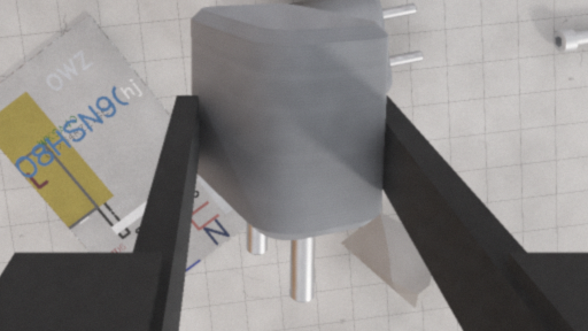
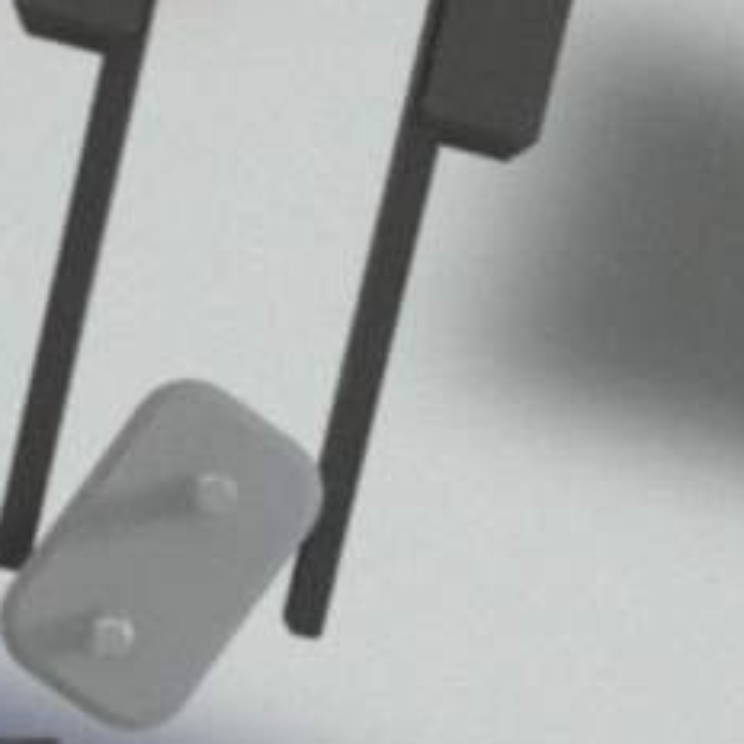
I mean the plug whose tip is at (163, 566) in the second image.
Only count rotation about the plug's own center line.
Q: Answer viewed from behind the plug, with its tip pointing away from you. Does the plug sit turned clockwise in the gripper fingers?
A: No
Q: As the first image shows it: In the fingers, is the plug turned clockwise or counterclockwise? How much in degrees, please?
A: Counterclockwise, 22°
